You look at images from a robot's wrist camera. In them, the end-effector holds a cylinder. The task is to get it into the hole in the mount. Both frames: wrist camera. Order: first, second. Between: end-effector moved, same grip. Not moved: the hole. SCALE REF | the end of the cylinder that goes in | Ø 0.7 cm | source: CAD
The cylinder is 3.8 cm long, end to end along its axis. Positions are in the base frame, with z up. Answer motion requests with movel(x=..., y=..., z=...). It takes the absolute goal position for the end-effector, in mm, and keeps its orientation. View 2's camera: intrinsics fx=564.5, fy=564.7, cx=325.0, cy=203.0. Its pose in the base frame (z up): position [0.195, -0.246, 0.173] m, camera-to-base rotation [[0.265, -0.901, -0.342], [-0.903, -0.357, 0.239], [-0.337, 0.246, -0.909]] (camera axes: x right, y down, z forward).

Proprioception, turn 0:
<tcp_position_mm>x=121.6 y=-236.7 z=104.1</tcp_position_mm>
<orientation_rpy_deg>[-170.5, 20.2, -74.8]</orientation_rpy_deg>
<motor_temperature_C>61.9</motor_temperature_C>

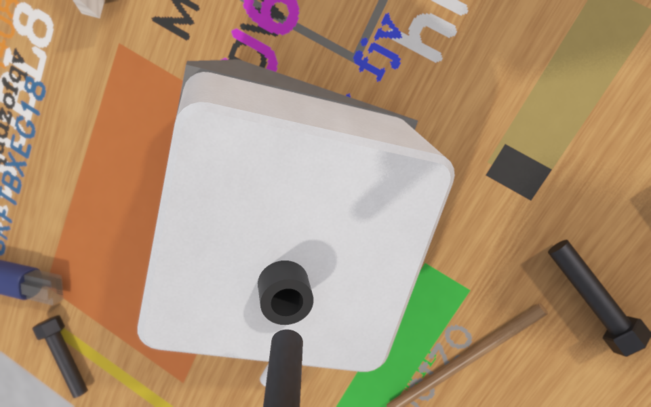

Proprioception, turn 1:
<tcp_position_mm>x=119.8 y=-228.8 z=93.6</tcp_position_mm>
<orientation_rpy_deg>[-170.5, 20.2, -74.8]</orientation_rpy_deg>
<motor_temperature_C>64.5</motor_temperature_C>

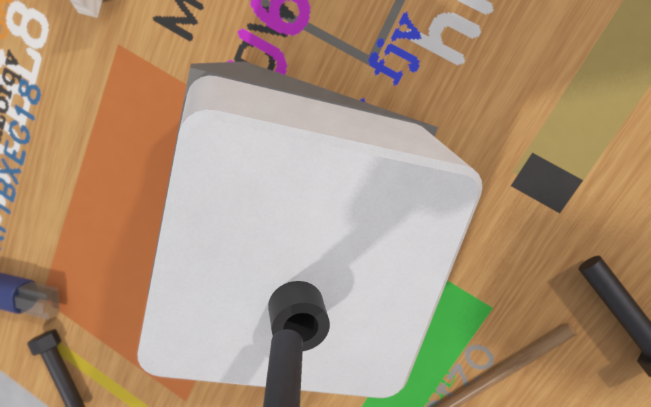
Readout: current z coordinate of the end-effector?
93.6
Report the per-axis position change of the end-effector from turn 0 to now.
x=-1.8 y=7.9 z=-10.5
